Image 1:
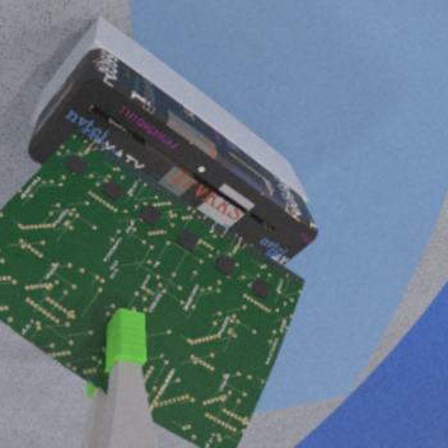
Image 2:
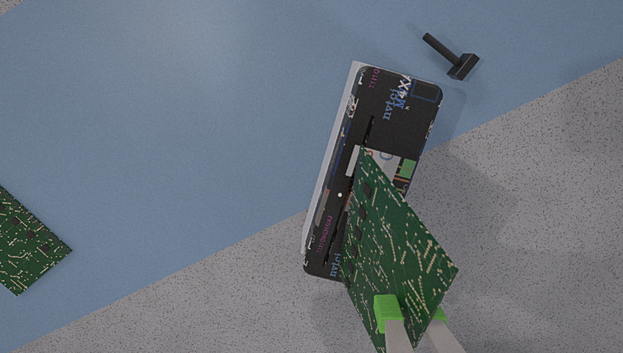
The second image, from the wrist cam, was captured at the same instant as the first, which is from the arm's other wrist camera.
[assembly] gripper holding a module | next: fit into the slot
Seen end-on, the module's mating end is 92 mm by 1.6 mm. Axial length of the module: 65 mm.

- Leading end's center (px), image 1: (193, 207)
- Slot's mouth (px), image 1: (194, 176)
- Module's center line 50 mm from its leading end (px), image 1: (114, 333)
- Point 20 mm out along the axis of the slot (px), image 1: (201, 211)
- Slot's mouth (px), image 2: (346, 196)
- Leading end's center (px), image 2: (348, 218)
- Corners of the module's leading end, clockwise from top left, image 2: (358, 150), (362, 149), (340, 268), (337, 269)
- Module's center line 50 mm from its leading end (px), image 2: (399, 305)
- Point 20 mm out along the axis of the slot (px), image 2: (350, 211)
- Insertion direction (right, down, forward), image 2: [0.01, -0.31, 0.95]
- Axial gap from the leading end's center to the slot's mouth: 21 mm
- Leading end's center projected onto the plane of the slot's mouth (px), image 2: (344, 203)
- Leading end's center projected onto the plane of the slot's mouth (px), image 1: (185, 170)
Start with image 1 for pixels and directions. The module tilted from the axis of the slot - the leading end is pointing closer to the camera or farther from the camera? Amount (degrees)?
Closer, 4°
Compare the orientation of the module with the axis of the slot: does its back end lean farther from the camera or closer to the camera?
Farther
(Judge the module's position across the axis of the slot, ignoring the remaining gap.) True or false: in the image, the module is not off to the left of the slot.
False
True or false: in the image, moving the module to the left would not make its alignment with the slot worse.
False
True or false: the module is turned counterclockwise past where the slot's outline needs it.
True
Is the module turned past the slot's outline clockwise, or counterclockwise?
counterclockwise
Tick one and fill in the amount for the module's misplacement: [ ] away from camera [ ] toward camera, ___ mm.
Toward camera, 3 mm
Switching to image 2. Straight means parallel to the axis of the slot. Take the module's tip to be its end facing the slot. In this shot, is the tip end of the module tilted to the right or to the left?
It's tilted to the left.
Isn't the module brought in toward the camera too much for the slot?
No
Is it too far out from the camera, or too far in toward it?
Too far out from the camera, 4 mm.
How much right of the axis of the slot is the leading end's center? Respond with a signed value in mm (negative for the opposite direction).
-2
